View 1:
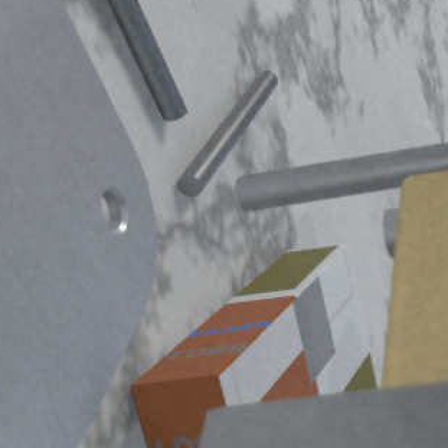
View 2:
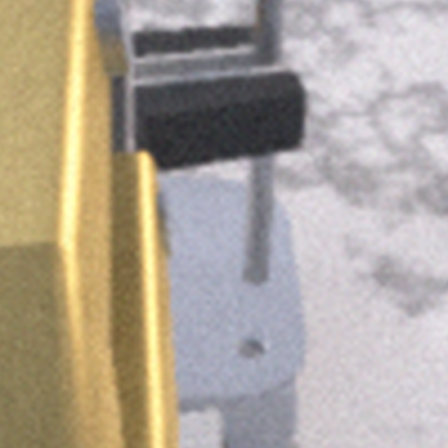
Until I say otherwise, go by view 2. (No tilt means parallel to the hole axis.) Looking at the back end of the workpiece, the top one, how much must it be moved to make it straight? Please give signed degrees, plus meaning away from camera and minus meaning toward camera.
-2°
